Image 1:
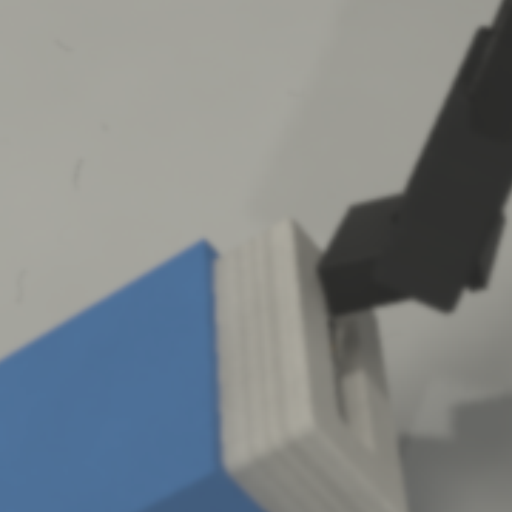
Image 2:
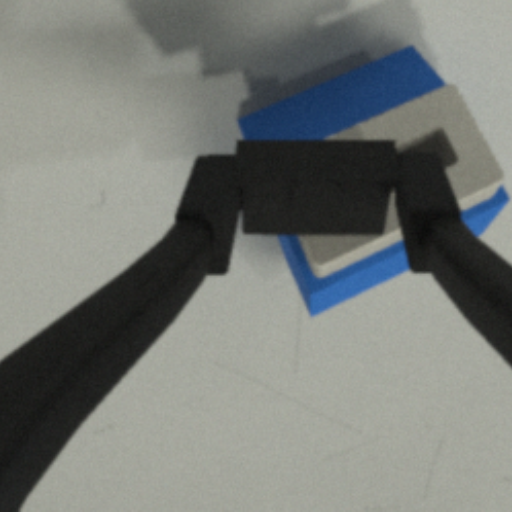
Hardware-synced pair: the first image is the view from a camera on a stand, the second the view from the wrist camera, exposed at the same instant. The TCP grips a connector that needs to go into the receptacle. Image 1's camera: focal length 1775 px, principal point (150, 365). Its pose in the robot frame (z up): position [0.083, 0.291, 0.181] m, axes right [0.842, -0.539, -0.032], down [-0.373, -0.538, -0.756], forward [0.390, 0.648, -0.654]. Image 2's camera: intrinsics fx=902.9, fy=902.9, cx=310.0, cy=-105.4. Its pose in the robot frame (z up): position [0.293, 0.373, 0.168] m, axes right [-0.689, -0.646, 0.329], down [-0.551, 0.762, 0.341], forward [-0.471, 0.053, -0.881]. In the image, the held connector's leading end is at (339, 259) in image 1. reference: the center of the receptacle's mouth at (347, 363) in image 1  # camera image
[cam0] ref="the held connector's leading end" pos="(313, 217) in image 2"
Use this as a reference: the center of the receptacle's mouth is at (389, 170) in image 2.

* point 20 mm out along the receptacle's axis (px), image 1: (501, 279)
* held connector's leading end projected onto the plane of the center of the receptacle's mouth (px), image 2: (313, 219)
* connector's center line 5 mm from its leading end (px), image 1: (379, 250)
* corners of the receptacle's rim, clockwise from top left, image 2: (316, 179), (440, 124), (460, 161), (334, 219)
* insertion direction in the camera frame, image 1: [-0.80, 0.46, 0.39]
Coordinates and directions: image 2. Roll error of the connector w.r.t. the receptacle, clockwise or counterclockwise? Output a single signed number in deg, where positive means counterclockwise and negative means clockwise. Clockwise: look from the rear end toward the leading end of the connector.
-23.3
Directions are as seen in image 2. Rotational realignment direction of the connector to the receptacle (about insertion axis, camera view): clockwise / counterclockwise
counterclockwise
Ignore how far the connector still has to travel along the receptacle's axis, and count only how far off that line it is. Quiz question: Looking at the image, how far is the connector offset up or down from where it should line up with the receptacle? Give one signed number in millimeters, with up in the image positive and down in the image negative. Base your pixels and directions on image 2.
-8.3 mm
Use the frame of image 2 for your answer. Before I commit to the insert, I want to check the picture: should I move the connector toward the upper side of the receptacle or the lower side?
Move it toward the upper side in the picture.
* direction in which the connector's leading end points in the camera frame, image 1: [-0.91, 0.20, 0.35]
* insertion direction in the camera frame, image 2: [0.00, 0.52, 0.86]
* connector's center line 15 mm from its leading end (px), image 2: (315, 170)
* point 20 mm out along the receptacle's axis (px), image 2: (398, 138)
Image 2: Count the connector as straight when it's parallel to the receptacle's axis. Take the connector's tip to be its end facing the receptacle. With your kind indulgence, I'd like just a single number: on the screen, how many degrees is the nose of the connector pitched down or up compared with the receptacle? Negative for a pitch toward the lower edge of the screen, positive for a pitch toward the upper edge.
-16.0°
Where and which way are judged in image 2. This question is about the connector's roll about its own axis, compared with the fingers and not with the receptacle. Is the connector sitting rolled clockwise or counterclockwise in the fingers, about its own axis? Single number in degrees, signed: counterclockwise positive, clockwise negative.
0.4
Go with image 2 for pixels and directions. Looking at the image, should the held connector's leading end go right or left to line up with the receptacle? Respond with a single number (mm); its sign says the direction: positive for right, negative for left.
13.5
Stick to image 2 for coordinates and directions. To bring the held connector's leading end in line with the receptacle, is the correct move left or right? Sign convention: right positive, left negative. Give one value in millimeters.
13.5
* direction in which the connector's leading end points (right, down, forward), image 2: [-0.03, 0.73, 0.68]
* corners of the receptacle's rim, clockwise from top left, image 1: (321, 276), (355, 314), (375, 457), (338, 417)
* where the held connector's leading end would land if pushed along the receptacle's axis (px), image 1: (326, 267)
